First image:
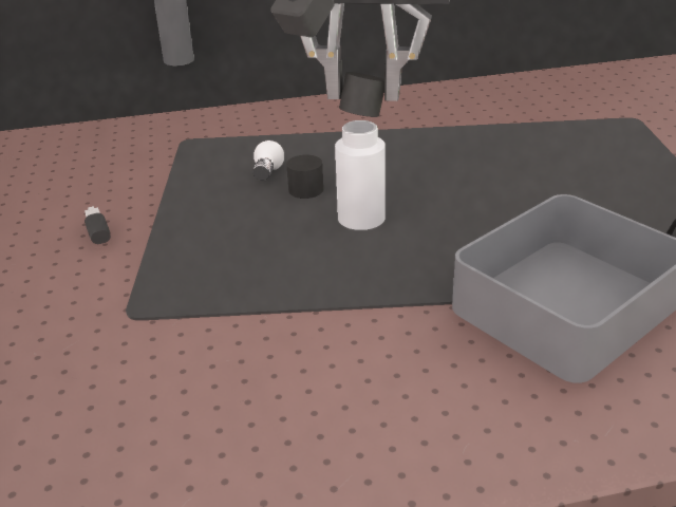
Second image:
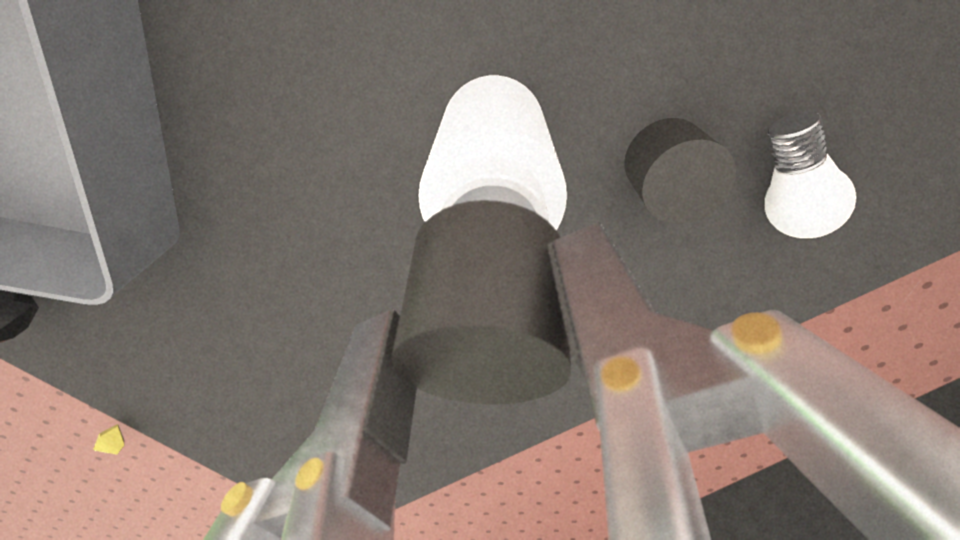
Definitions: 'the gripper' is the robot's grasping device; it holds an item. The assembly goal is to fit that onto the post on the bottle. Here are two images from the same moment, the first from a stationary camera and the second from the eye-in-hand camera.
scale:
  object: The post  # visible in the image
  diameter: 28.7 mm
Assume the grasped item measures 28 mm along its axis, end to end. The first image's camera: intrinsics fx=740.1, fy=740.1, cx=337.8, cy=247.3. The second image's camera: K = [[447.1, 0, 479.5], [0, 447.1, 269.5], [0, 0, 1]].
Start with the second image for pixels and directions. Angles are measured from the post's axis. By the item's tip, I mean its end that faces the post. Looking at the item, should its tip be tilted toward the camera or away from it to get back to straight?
away

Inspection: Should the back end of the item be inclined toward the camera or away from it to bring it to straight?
The back end should be inclined 19° toward the camera.

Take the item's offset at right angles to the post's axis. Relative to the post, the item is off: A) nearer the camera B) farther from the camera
A

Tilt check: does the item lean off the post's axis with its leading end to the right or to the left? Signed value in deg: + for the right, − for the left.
2

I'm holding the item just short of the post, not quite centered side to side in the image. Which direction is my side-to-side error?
Leftward.
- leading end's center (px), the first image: (359, 112)
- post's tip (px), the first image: (359, 127)
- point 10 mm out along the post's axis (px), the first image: (359, 115)
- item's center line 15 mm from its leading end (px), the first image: (362, 93)
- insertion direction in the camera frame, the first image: [0.03, 0.83, 0.55]
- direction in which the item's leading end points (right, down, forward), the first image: [-0.19, 0.92, 0.33]
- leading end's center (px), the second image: (488, 252)
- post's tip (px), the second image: (492, 229)
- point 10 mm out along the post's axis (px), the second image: (491, 249)
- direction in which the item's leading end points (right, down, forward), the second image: [0.06, -0.79, 0.61]
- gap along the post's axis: 14 mm
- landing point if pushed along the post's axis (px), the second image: (489, 224)
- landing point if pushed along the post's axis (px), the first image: (359, 128)

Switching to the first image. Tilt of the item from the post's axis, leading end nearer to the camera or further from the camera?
nearer

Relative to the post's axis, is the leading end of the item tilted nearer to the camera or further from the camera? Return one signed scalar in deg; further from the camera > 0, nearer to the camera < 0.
-14
